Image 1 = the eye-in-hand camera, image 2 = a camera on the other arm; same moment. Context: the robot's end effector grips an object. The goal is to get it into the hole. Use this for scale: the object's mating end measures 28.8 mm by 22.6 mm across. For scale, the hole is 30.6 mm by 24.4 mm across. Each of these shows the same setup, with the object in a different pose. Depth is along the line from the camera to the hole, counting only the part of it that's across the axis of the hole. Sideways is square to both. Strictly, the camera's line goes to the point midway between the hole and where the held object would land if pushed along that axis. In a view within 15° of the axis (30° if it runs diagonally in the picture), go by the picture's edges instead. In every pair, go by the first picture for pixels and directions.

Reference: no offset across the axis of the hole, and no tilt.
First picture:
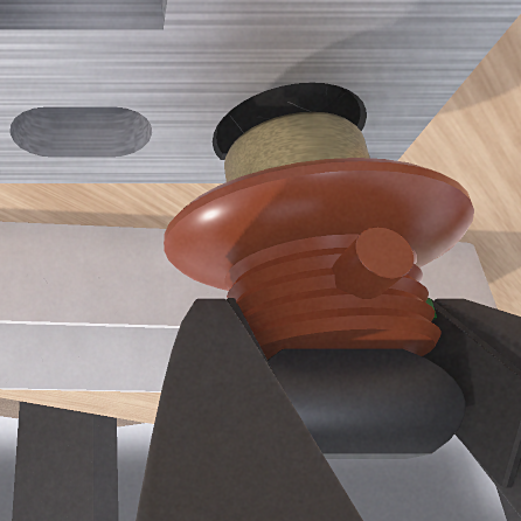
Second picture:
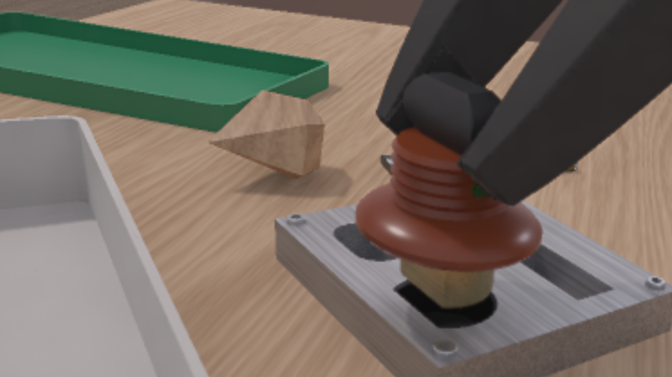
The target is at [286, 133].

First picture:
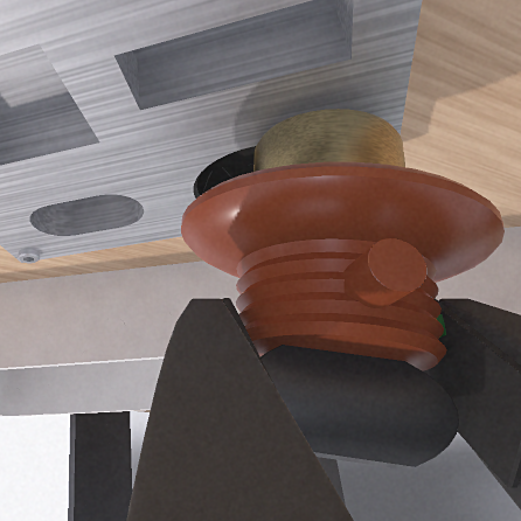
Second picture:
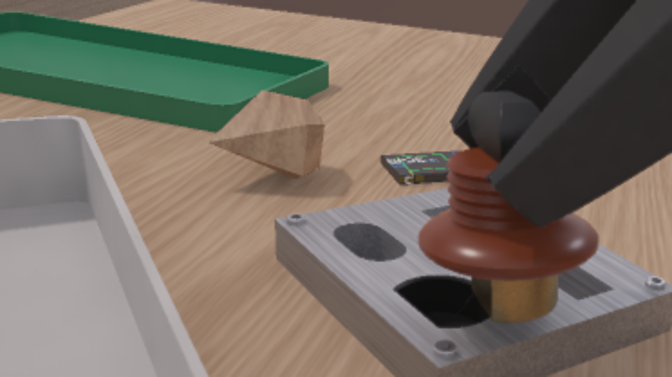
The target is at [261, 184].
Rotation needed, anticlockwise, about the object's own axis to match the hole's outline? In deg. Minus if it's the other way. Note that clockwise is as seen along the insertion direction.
+21
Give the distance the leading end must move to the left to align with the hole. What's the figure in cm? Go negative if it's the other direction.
+1.48

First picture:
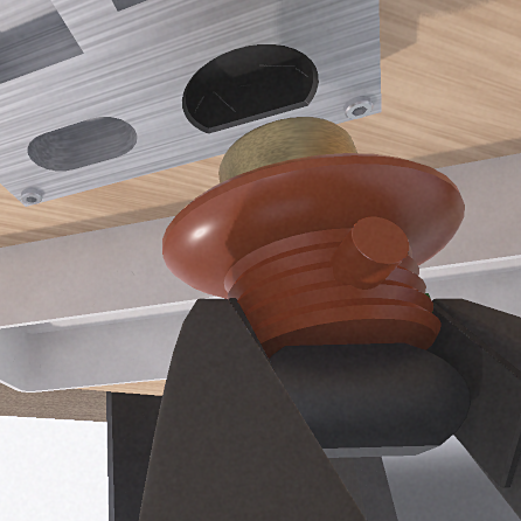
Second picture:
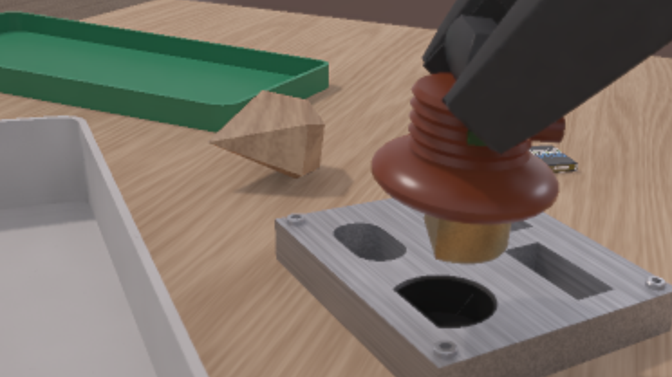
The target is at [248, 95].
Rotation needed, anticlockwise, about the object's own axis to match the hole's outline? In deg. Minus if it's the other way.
+25
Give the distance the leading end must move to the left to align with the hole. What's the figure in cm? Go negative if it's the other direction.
+0.44

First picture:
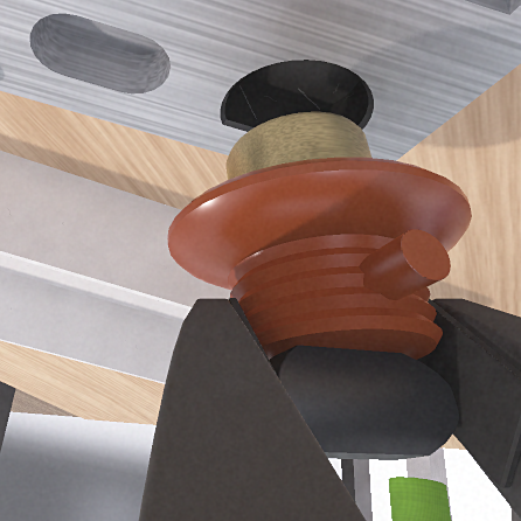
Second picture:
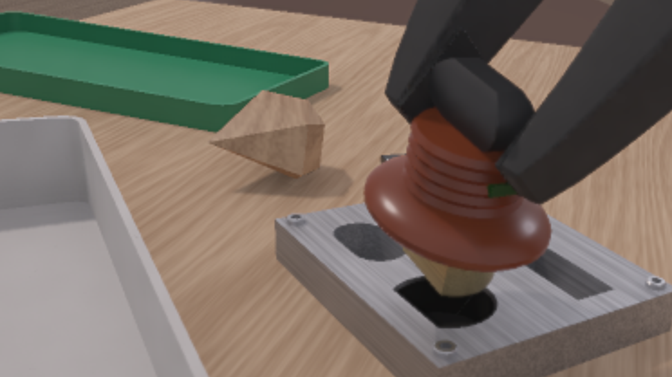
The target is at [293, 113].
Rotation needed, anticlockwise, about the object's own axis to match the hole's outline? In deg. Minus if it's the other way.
+2
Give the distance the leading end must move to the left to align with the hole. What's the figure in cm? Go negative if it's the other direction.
-0.01

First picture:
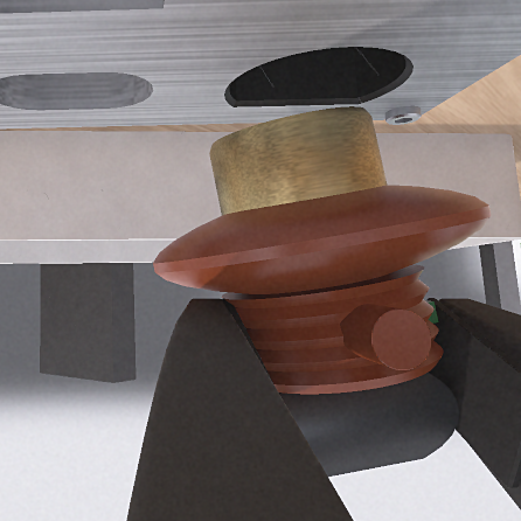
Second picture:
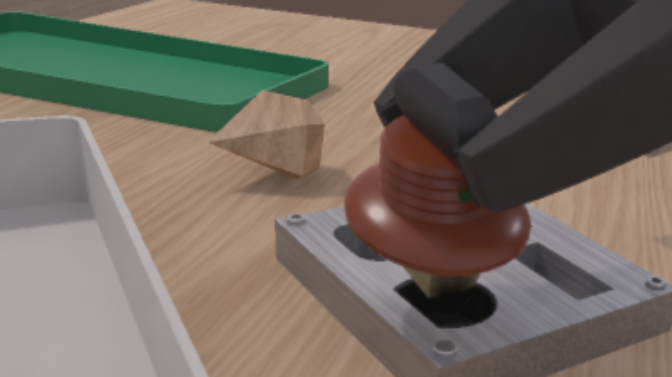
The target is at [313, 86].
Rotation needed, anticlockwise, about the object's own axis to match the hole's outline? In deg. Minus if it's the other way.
+2
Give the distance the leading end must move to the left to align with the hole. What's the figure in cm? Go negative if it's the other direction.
-0.55
